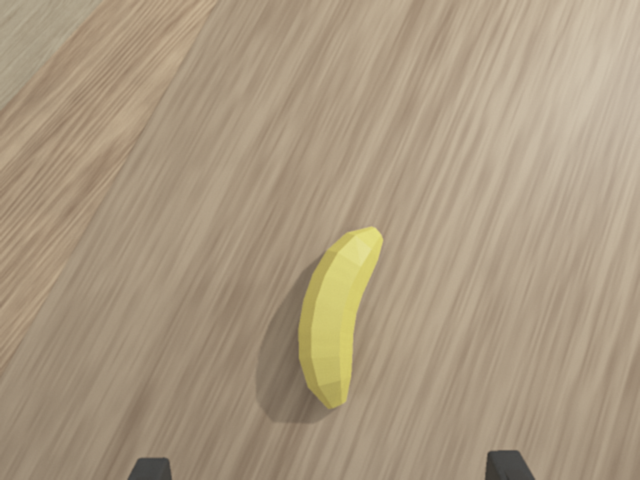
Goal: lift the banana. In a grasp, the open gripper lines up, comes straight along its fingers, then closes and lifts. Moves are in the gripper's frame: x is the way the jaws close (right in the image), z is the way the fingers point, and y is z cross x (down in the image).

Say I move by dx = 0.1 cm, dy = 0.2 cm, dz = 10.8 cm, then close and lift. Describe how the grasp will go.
It's held firmly, and lifts cleanly.

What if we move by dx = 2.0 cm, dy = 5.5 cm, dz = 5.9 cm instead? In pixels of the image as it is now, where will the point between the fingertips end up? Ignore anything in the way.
[372, 471]

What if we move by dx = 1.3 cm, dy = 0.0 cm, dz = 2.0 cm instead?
[367, 426]

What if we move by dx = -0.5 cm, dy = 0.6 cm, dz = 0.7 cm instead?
[311, 475]

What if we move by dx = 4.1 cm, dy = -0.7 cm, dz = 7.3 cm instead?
[420, 327]
